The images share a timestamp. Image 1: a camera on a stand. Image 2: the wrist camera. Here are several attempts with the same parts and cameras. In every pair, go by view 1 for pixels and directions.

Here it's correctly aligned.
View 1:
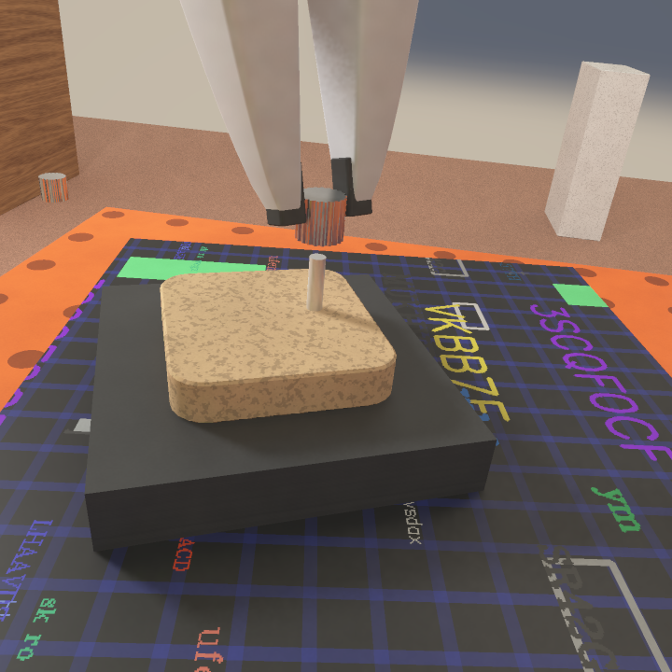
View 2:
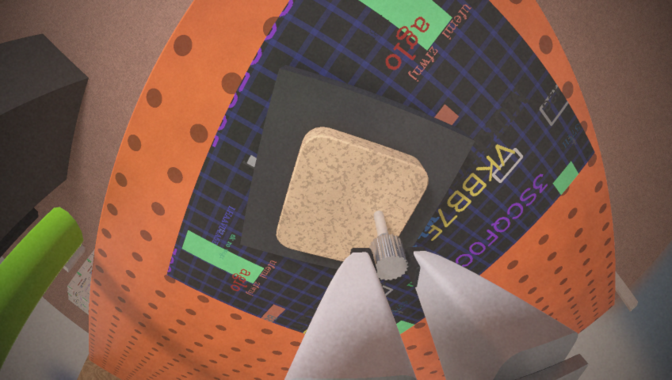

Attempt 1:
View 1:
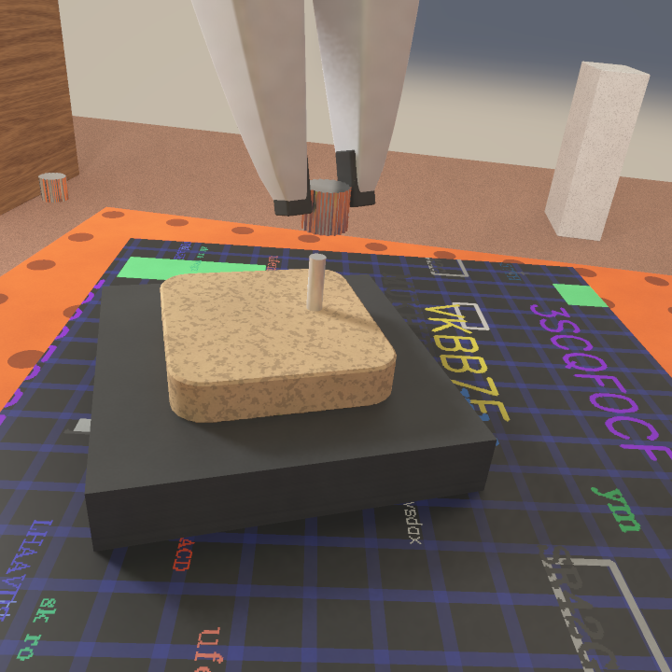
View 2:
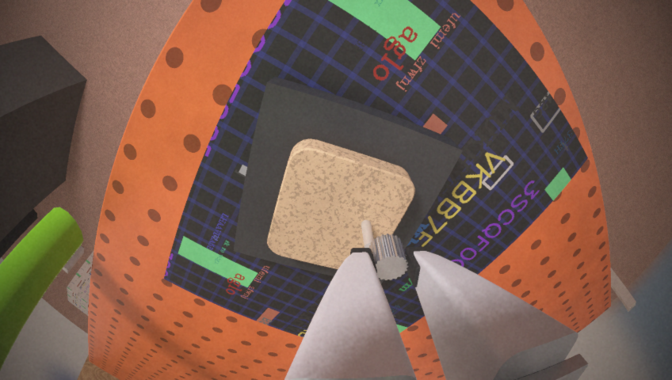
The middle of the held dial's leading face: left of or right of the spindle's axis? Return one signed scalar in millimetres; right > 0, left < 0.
1.7
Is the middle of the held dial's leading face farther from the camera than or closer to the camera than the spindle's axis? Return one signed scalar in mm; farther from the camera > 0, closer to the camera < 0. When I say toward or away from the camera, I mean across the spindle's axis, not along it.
9.9
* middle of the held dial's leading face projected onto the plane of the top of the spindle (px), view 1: [322, 247]

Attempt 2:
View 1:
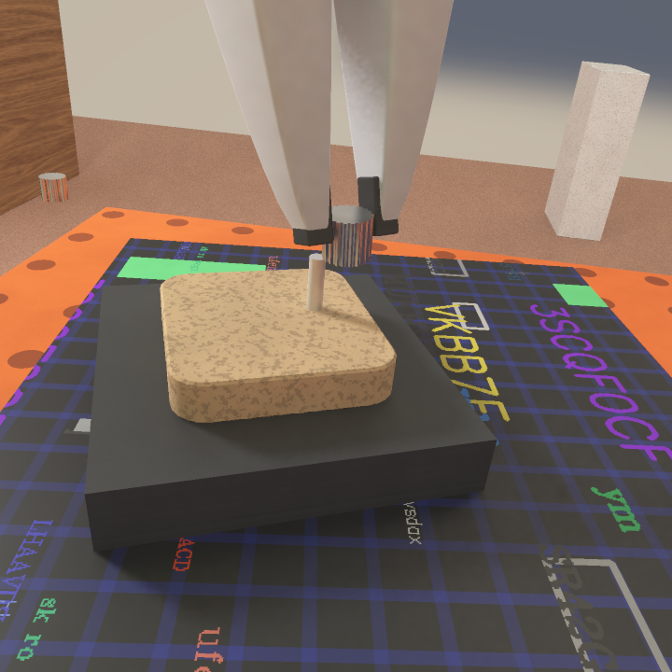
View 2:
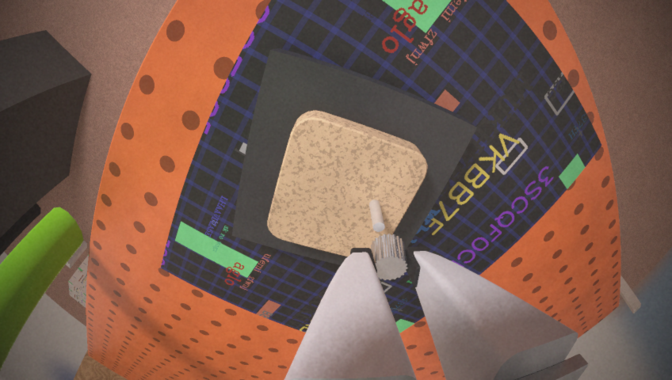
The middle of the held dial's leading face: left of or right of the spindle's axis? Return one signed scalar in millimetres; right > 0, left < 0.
10.3
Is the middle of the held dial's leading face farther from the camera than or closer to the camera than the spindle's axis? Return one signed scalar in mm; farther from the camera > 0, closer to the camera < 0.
-5.3
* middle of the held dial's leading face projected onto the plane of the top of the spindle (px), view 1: [345, 264]
